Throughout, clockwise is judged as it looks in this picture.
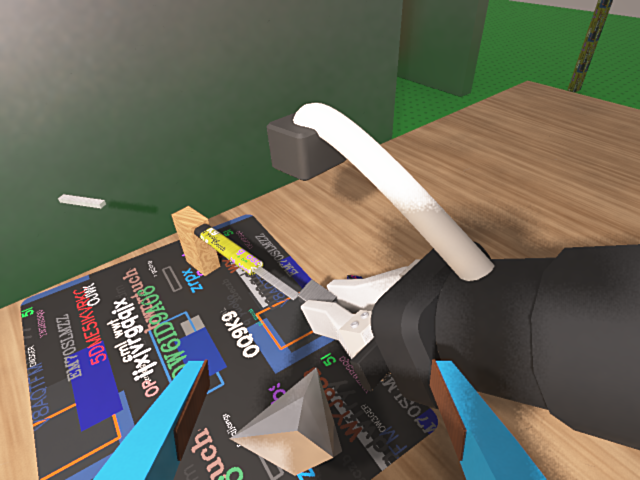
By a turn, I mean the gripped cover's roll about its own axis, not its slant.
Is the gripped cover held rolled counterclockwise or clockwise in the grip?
Counterclockwise
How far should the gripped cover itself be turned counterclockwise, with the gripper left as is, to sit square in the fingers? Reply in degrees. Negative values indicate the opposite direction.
-15
